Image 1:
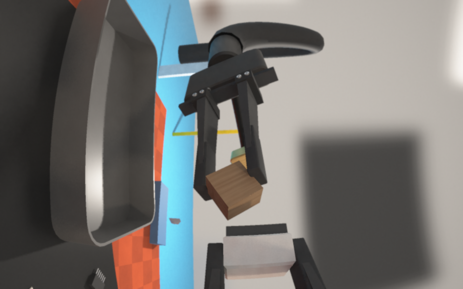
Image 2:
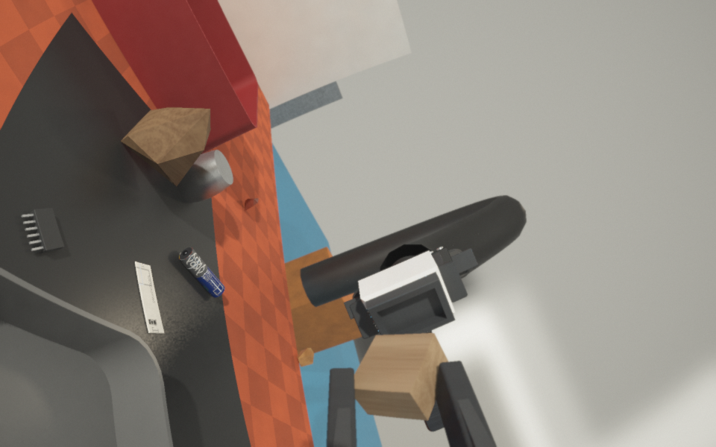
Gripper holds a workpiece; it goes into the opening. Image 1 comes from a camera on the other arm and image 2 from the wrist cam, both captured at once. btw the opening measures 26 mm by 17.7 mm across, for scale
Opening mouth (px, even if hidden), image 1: (254,233)
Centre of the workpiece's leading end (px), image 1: (245,204)
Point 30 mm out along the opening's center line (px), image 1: (250,190)
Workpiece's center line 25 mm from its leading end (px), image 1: (223,177)
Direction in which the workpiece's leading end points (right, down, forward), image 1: [0.55, 0.60, -0.58]
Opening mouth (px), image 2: (412,315)
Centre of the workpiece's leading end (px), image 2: (412,349)
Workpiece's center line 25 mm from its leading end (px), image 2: (388,401)
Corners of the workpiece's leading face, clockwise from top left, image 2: (375,335), (434,332), (449,362), (393,362)
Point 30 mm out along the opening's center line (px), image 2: (427,362)
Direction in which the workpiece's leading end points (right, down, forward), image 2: [0.42, -0.53, 0.74]
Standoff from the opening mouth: 19.7 mm
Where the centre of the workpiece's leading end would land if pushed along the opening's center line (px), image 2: (404,319)
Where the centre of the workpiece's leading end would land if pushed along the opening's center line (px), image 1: (247,233)
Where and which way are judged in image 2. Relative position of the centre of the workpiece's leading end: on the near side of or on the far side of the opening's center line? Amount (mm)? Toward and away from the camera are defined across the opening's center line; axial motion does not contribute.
Far side, 0.7 mm
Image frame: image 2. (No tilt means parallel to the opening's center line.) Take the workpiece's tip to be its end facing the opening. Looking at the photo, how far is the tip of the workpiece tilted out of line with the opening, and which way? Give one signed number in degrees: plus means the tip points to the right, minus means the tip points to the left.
31°
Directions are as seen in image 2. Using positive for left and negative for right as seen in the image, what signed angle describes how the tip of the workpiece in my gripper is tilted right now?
-31°
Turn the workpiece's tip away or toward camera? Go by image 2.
away
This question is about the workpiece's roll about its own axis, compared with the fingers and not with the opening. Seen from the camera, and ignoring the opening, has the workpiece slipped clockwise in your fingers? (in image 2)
No
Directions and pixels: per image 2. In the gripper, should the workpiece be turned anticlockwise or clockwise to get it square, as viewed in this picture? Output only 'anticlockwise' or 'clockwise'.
clockwise
